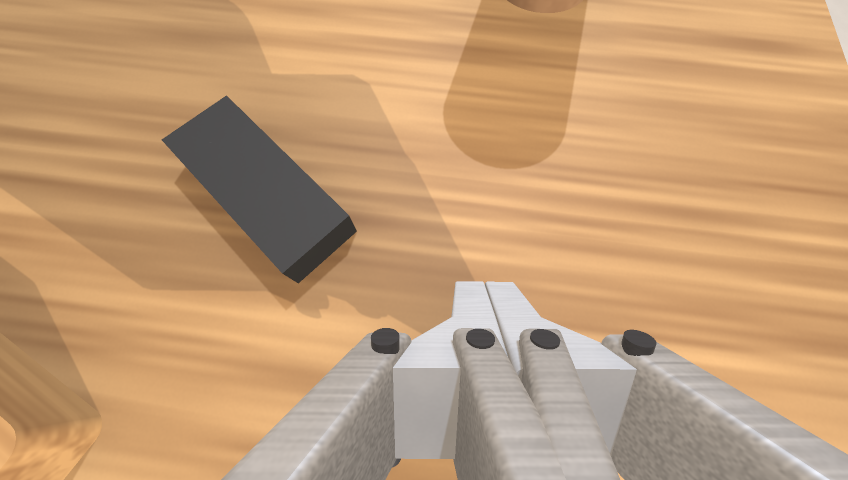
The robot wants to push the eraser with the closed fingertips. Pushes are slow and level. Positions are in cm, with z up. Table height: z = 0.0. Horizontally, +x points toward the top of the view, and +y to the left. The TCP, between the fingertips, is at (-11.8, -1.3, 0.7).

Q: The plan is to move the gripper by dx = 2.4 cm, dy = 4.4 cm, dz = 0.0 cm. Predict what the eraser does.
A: It slides along with almost no turn.

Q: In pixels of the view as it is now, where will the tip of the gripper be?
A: (308, 223)
